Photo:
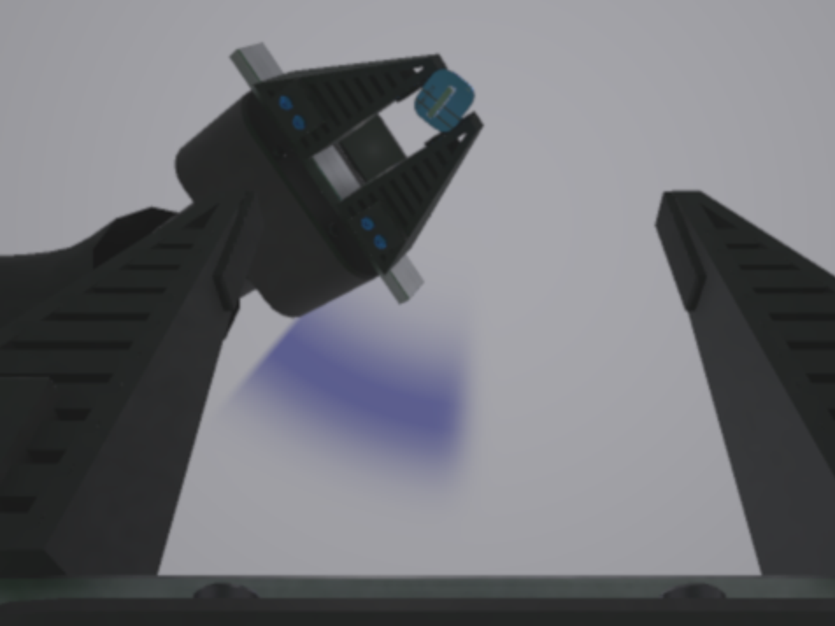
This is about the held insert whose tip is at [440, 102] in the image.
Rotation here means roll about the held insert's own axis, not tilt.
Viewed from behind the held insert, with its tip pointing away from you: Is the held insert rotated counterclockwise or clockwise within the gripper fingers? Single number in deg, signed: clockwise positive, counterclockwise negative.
19
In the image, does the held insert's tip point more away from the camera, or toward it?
Toward
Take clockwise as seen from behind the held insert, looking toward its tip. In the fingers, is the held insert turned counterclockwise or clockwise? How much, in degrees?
Clockwise, 19 deg
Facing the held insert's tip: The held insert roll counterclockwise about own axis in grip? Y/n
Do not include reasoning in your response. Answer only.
Yes
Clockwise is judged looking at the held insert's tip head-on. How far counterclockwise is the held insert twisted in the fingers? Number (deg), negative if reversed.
19
